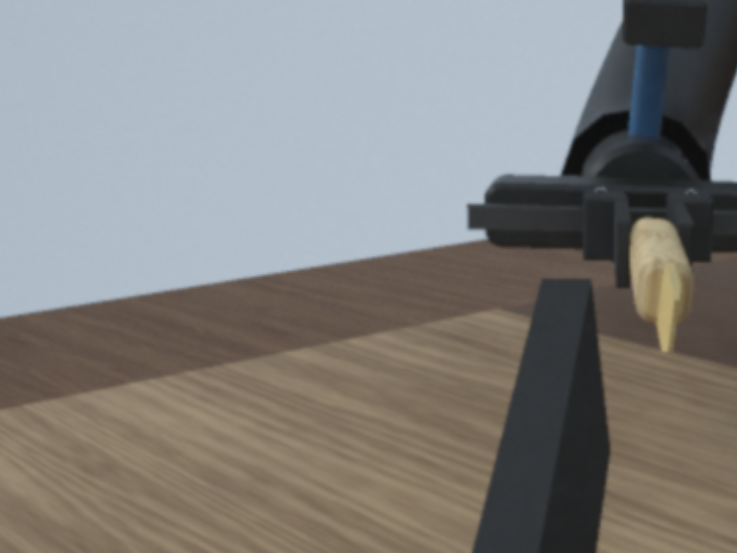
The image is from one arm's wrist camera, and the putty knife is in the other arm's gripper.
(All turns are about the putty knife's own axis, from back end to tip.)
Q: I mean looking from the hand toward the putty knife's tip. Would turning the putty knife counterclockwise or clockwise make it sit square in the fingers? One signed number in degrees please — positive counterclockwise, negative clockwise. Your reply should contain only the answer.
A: -6

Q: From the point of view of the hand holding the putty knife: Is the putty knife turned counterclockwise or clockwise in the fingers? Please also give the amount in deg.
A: Counterclockwise, 6°

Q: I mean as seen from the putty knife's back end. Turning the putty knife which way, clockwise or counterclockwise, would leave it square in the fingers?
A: Clockwise
